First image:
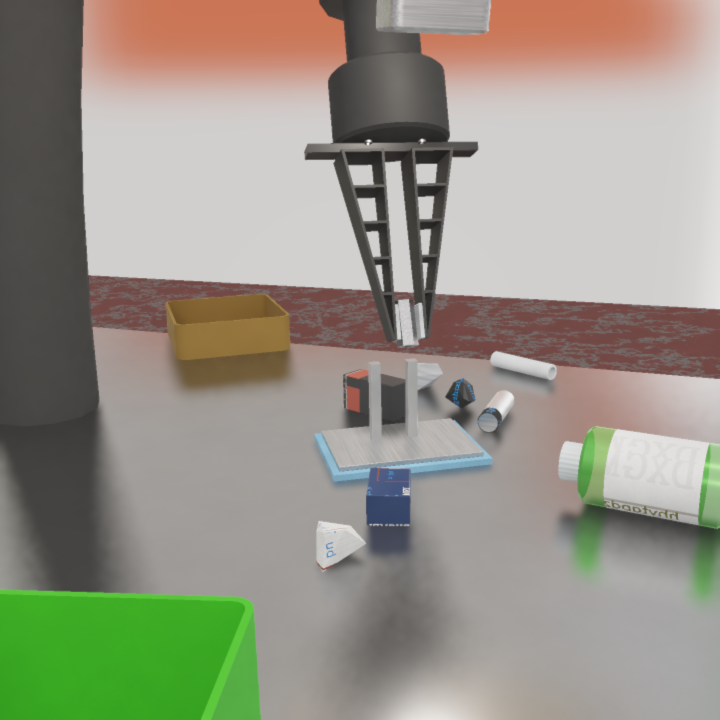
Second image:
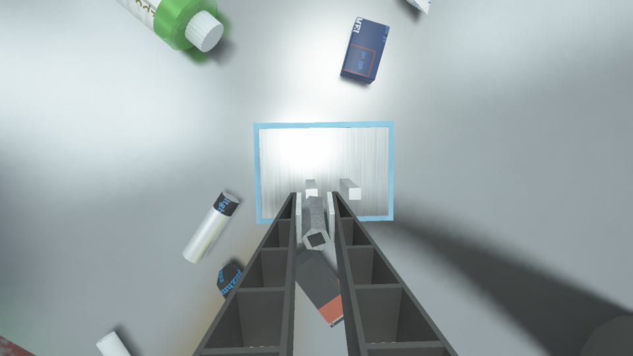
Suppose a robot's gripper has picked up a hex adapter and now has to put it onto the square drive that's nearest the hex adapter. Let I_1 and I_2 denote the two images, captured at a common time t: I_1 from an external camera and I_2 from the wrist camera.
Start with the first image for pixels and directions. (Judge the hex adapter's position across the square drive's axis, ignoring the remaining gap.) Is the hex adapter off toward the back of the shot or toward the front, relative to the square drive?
Toward the back
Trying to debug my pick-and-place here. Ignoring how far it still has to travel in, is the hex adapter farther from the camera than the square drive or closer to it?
Farther
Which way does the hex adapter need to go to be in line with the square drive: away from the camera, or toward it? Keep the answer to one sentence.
It needs to go toward the camera.
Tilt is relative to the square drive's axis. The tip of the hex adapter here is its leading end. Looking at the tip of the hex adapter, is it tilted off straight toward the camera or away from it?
Toward
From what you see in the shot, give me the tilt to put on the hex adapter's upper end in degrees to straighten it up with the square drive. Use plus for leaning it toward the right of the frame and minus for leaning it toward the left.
6°
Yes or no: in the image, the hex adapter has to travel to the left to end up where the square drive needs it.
No
